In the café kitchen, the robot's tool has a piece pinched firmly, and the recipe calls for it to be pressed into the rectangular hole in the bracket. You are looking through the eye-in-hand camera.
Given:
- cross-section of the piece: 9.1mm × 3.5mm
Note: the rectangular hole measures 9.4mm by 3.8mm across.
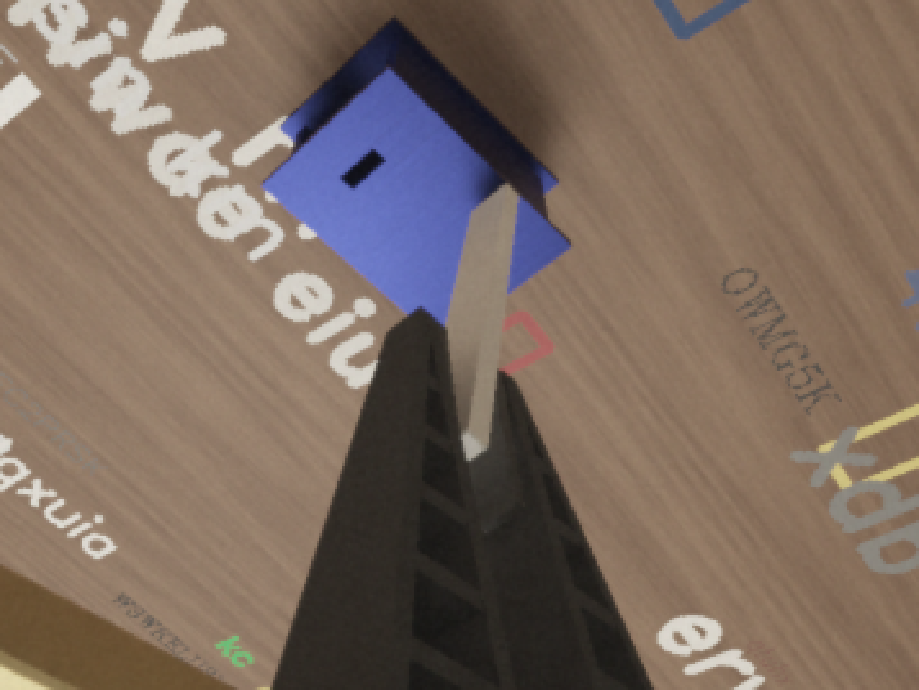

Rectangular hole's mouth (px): x=362, y=169
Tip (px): x=494, y=203
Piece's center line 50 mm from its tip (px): x=473, y=322
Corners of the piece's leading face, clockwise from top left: x=471, y=211, x=506, y=182, x=519, y=195, x=483, y=223
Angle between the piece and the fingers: 15 deg
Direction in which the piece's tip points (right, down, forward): [0.21, -0.43, 0.88]
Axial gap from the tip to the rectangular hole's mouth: 0.0022 m
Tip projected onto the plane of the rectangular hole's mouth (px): x=494, y=197
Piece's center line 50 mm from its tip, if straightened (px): x=510, y=357
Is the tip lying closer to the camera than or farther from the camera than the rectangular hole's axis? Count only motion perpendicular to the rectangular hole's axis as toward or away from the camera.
Farther
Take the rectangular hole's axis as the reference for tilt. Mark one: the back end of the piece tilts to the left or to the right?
left
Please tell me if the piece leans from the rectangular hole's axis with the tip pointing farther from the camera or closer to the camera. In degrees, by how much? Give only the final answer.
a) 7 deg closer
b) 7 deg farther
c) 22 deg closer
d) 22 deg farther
b
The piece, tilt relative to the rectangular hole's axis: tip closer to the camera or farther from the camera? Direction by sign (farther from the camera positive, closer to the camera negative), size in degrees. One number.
7
